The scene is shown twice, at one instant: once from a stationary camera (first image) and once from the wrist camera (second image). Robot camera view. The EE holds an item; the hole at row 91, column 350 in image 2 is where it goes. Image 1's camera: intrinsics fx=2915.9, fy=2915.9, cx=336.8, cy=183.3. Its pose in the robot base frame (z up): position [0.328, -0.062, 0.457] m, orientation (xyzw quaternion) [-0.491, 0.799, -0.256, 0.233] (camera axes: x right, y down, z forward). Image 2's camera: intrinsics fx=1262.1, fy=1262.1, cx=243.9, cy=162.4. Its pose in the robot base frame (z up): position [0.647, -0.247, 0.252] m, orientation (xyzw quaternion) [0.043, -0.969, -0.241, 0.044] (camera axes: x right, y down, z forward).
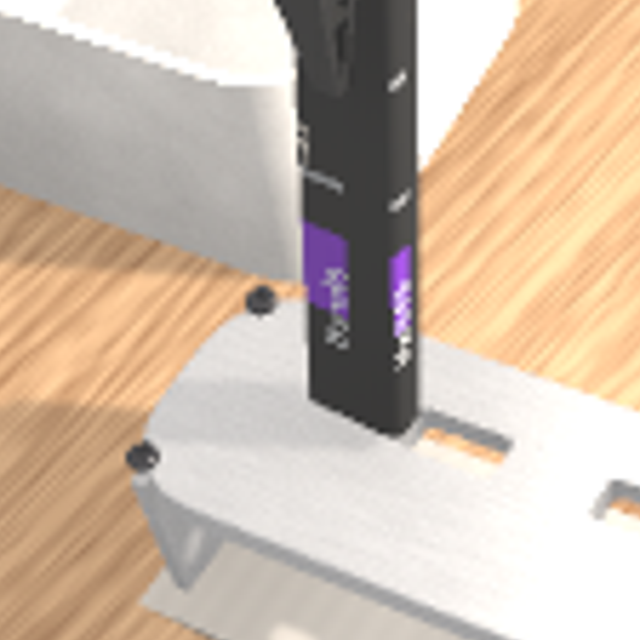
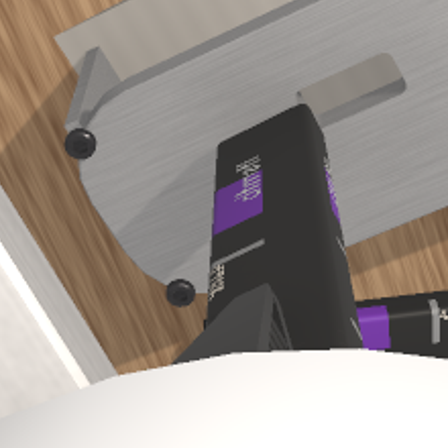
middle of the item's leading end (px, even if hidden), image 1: (365, 406)
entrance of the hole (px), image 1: (455, 442)
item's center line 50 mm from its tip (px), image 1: (359, 195)
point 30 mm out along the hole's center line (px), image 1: (423, 332)
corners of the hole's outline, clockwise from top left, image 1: (422, 405), (516, 440), (490, 480), (395, 444)
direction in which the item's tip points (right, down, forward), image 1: [0.03, 0.74, 0.68]
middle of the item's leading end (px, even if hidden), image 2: (270, 142)
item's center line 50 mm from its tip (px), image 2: (277, 252)
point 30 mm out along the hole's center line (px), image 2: (359, 177)
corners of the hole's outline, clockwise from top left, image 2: (292, 92), (388, 49), (409, 90), (314, 131)
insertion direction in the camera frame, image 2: [0.03, -0.51, 0.86]
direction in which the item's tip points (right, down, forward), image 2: [0.00, -0.34, 0.94]
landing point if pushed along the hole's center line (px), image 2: (270, 134)
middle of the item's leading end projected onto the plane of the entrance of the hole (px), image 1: (368, 417)

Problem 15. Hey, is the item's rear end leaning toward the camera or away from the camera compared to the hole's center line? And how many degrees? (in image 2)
toward, 11 degrees

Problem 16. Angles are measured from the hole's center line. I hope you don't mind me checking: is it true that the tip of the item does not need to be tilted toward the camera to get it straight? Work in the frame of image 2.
No

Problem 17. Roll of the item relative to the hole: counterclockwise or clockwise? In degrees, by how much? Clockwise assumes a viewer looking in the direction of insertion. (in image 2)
0 degrees

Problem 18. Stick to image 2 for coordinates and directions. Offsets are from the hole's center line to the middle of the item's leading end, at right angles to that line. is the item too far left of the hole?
yes

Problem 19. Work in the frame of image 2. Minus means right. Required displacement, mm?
-15.1 mm

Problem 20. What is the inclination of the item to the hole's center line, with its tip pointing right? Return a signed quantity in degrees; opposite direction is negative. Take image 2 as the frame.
-2

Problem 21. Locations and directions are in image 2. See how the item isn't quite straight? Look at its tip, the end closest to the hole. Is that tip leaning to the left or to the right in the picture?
Left

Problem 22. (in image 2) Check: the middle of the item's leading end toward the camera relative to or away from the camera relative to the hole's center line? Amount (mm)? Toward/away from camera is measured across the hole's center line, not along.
away, 8.2 mm

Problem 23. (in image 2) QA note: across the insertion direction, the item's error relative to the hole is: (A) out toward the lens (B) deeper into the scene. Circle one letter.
B

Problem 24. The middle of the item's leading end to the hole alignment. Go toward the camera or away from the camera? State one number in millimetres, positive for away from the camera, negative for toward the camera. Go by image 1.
-11.1
